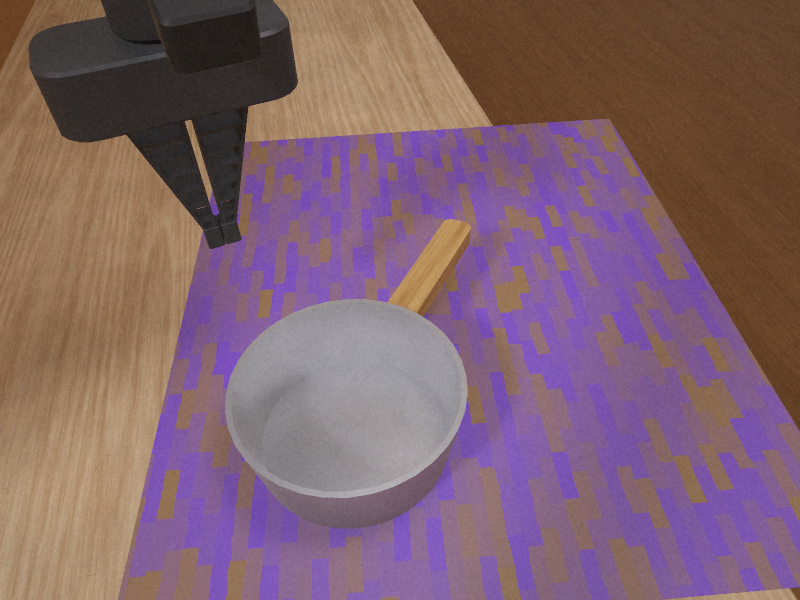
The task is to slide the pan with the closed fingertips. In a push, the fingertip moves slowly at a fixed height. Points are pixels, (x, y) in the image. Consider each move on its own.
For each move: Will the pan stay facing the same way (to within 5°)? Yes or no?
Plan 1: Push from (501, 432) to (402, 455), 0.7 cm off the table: No
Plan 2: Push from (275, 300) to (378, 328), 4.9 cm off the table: No
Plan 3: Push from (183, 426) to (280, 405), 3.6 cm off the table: Yes
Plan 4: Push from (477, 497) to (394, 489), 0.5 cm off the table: No
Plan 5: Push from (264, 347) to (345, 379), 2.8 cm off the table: No
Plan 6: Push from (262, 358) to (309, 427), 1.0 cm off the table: No
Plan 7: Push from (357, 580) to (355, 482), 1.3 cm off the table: Yes
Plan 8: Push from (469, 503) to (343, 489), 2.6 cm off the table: No
